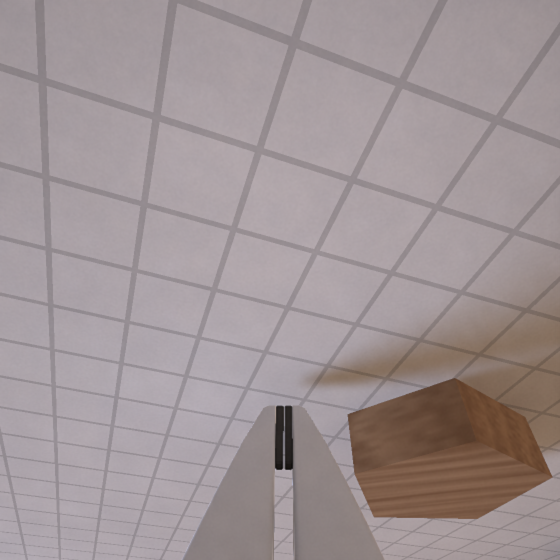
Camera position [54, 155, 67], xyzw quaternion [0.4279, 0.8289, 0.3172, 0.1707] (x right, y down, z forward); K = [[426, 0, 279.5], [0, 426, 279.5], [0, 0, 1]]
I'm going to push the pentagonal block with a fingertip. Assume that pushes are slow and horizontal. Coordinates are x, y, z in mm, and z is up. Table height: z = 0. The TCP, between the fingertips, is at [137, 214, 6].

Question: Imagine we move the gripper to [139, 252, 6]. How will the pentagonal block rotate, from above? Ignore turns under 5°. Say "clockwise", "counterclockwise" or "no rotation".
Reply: counterclockwise
